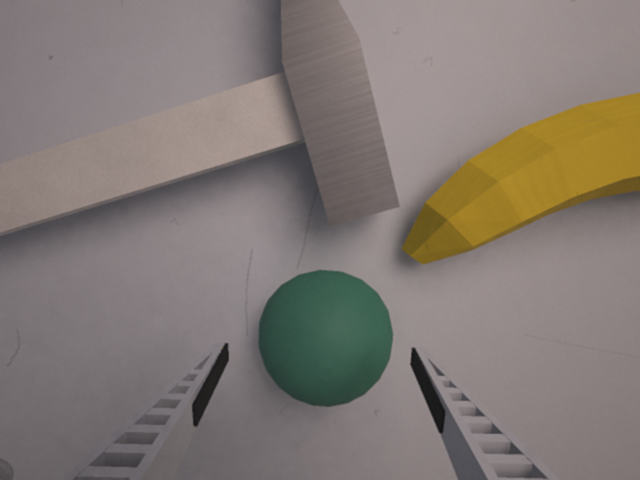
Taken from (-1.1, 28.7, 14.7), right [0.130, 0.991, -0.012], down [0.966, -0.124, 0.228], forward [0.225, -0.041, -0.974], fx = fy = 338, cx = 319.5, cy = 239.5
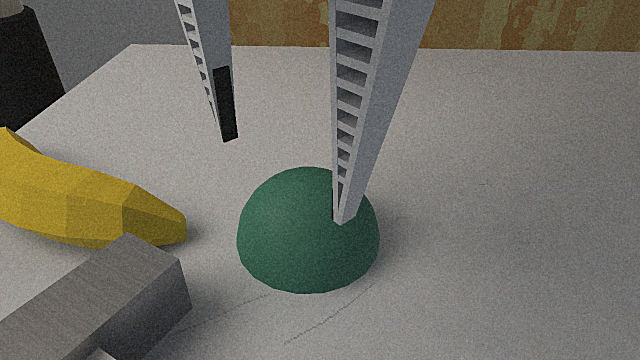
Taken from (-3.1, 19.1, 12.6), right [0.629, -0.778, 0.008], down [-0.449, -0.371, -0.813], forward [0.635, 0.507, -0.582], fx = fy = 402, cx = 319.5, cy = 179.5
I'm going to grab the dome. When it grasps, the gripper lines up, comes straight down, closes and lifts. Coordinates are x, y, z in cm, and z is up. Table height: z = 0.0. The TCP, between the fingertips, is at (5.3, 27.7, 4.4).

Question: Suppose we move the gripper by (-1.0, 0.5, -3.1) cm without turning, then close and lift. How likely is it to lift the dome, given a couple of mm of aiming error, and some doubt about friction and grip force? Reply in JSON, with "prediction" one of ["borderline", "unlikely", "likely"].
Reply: {"prediction": "unlikely"}
